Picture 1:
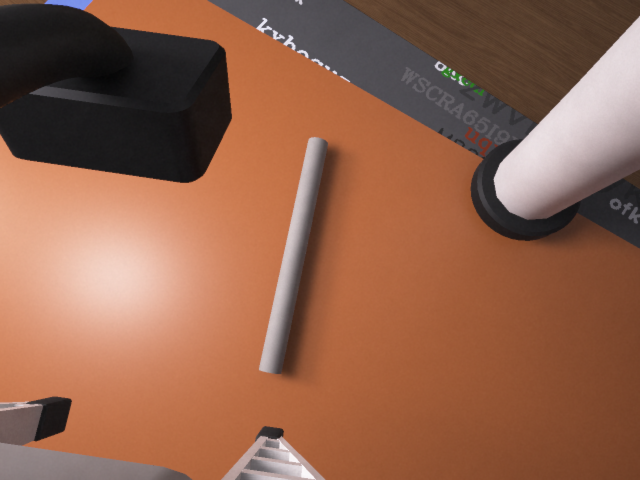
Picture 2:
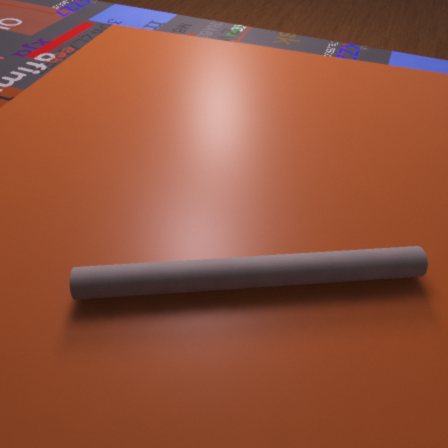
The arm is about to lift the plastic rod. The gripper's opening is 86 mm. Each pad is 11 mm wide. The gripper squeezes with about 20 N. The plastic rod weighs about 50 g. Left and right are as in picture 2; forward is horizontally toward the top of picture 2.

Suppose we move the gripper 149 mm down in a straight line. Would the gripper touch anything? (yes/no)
no
